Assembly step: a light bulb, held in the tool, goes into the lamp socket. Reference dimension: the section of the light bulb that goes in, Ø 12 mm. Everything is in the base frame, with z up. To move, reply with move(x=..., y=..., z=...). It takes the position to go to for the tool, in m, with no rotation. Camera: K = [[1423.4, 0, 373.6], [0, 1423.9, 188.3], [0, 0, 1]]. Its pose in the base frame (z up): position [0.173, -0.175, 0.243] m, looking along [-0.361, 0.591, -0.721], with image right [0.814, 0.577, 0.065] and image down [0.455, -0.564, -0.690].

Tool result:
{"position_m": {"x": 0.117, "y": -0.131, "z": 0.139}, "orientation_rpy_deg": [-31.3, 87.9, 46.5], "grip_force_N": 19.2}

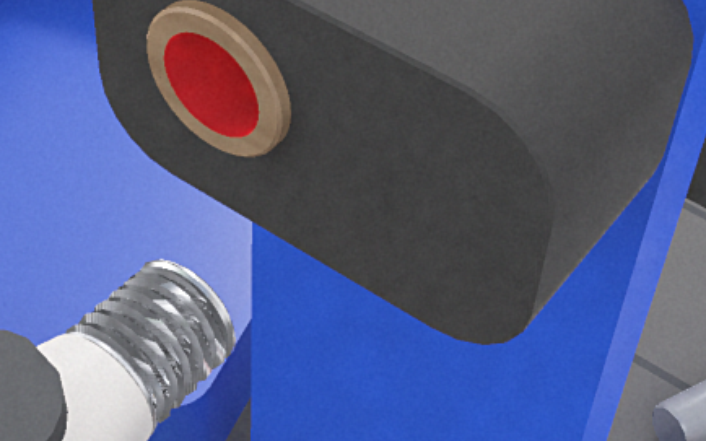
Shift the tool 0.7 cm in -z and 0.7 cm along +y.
move(x=0.117, y=-0.124, z=0.132)
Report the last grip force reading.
19.2 N
